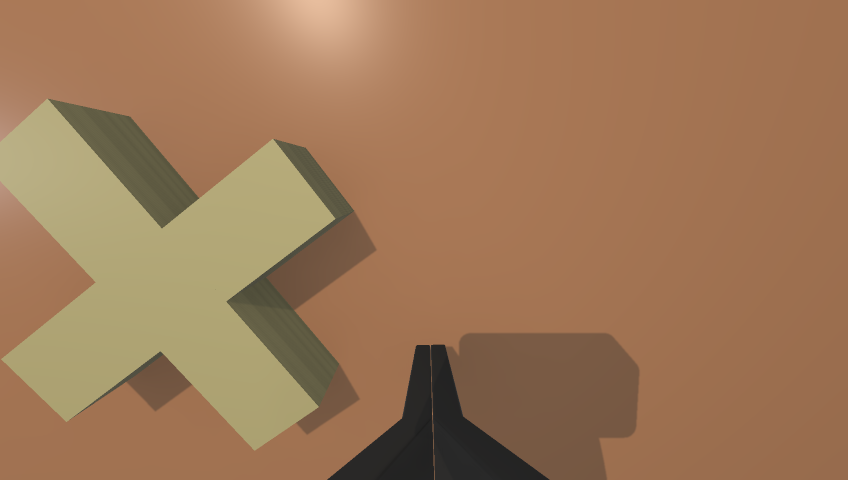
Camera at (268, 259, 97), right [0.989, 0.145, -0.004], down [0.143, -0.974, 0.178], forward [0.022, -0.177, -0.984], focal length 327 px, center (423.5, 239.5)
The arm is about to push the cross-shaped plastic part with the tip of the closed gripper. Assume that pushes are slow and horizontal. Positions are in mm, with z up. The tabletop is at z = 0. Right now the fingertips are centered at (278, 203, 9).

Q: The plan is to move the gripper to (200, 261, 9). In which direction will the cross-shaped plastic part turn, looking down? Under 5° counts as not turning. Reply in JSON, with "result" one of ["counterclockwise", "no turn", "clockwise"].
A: {"result": "counterclockwise"}

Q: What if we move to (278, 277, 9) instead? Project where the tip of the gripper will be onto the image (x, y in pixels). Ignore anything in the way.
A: (474, 114)
